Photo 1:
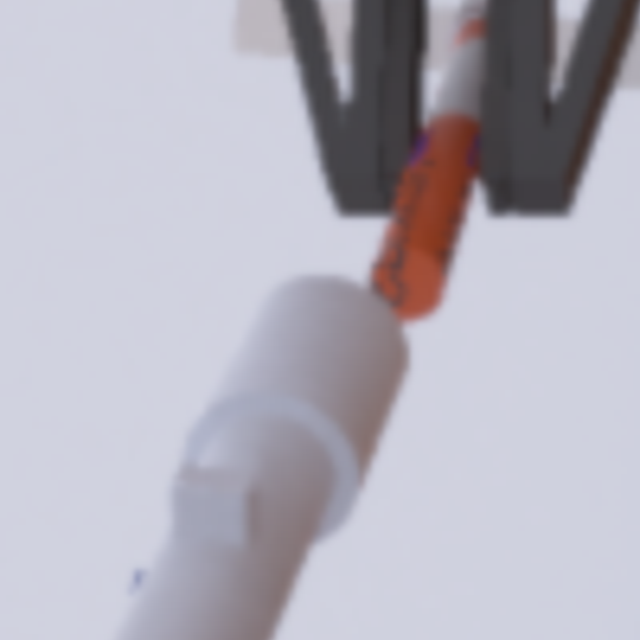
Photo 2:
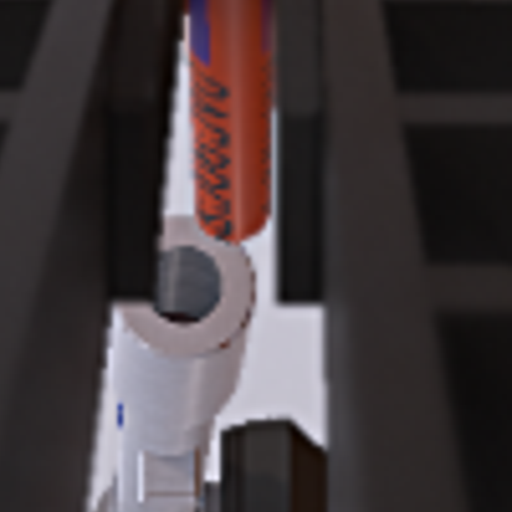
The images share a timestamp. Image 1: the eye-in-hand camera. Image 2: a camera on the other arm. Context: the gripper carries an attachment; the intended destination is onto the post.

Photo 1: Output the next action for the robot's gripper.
Swing the attachment's back end 6° to the near side, pivoting on its leading end. Shift the attachment 3.4 mm right and 1.2 mm to the near side. Then slide it straight on.
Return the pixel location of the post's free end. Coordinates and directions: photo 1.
[406, 285]
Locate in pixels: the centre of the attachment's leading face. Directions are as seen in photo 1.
[327, 347]
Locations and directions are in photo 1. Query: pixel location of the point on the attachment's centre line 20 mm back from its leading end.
[254, 505]
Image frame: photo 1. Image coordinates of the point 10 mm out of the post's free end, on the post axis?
[388, 339]
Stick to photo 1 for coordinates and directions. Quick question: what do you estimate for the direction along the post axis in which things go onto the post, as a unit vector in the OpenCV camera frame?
[0.24, -0.36, 0.90]
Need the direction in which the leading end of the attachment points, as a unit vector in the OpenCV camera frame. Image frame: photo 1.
[0.30, -0.44, 0.85]
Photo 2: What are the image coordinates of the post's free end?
[233, 206]
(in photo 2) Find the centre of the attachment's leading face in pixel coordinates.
[183, 284]
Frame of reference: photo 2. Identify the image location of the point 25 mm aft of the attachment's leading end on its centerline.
[170, 395]
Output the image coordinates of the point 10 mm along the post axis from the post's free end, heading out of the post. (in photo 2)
[234, 274]
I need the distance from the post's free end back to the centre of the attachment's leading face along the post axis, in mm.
11.6
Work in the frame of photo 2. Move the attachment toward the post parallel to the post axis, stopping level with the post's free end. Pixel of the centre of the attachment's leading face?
[179, 206]
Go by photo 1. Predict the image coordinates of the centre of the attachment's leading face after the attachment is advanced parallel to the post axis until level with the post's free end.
[352, 284]
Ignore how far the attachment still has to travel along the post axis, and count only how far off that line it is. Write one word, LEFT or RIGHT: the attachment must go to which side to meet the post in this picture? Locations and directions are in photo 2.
RIGHT
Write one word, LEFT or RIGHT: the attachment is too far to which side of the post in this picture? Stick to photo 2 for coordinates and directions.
LEFT
